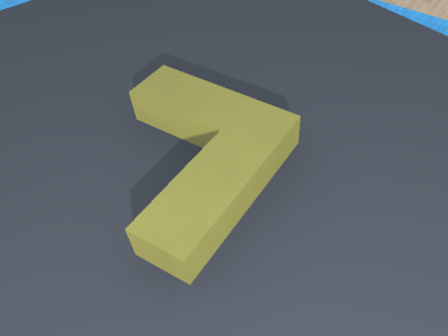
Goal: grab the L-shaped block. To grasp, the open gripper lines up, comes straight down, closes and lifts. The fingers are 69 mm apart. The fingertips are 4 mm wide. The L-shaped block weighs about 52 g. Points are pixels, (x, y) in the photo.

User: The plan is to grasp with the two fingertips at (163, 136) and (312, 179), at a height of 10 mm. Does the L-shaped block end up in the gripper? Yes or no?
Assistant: Yes
